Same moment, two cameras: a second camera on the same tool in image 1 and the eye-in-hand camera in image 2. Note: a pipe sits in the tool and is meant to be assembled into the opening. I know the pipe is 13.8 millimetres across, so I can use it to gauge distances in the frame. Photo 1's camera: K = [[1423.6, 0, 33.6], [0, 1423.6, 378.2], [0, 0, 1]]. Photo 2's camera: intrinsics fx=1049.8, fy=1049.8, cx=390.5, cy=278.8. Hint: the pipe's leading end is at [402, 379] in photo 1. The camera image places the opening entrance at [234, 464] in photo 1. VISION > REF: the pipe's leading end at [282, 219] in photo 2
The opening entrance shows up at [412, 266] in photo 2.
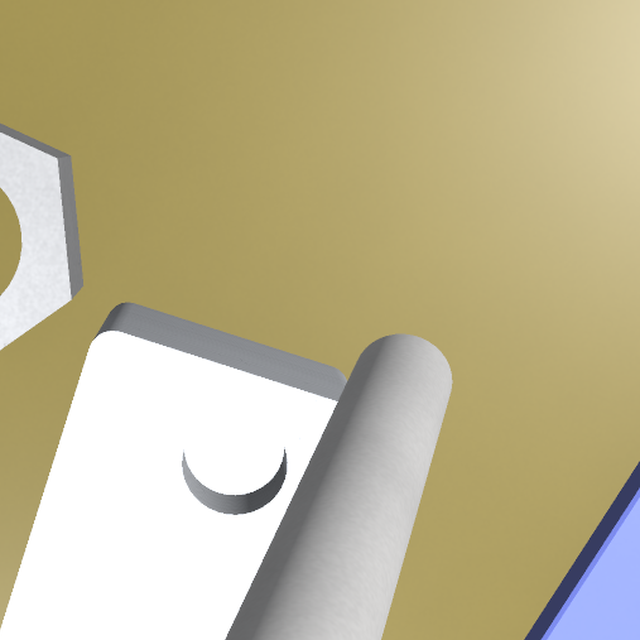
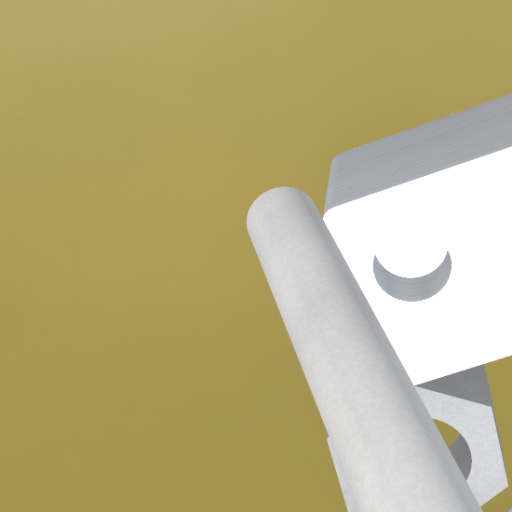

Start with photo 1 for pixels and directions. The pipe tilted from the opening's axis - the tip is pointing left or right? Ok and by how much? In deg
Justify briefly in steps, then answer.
Tip at [402, 379]
50 mm back along its center line: [346, 528]
If it were straight, that would be at [458, 460]
The difference has a component of 106.3 px left
At about 9.22 px/mm, that's 106.3 / 9.22 = 11.5 mm
Its back end leans asin(11.5 / 50) = 13° that way, so its tip points right
Final answer: Right, 13°

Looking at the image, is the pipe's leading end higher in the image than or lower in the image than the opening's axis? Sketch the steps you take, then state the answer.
Tip at [402, 379], opening at [234, 464]
Gap along the axis ≈ 2.2 mm
Pushed straight in, it lands at [400, 377]
Its miss has a component of 91.5 px up in the image
Scale that way ≈ 6.66 px/mm
Offset = 91.5 / 6.66 = 13.7 mm
Final answer: Higher

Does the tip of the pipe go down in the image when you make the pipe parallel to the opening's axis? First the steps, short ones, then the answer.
Tip at [402, 379]
50 mm back along its center line: [346, 528]
If it were straight, that would be at [458, 460]
The difference has a component of 77.4 px down in the image
At about 8.73 px/mm, that's 77.4 / 8.73 = 8.9 mm
Its back end leans asin(8.9 / 50) = 10° that way, so its tip points up in the image
Final answer: Yes

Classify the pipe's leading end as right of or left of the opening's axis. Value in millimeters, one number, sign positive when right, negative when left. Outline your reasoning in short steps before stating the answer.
Tip at [402, 379], opening at [234, 464]
Gap along the axis ≈ 2.2 mm
Pushed straight in, it lands at [400, 377]
Its miss has a component of 163.0 px right
Scale that way ≈ 6.92 px/mm
Offset = 163.0 / 6.92 = 23.6 mm
Final answer: 23.6
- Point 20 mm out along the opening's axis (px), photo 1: [235, 498]
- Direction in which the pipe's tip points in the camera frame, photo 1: [0.35, -0.34, 0.87]
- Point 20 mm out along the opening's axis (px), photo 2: [414, 310]
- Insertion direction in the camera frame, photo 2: [0.00, -0.41, 0.91]
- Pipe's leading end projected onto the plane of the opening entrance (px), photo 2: [283, 215]

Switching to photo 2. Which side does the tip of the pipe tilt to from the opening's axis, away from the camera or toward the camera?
Toward

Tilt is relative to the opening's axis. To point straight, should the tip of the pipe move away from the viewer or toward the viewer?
away

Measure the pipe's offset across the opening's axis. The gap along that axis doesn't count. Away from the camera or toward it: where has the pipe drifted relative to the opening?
Toward it
